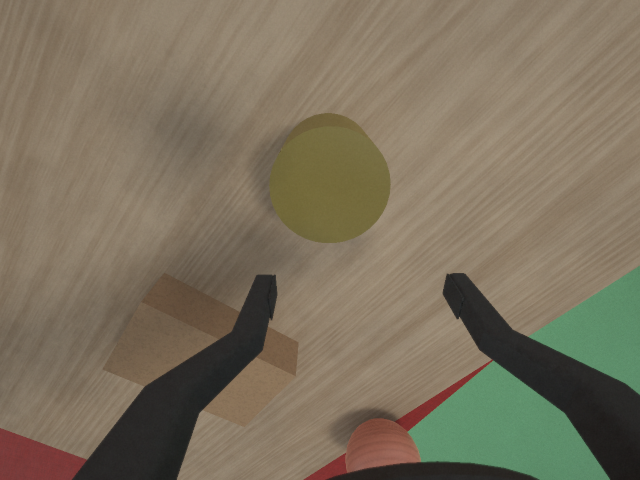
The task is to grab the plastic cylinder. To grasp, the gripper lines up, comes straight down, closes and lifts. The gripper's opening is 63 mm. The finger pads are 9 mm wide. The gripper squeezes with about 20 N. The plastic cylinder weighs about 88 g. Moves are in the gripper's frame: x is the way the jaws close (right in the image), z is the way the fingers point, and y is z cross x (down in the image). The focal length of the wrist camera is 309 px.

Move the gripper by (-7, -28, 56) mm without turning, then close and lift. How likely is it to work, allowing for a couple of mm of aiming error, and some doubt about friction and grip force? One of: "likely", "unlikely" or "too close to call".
likely
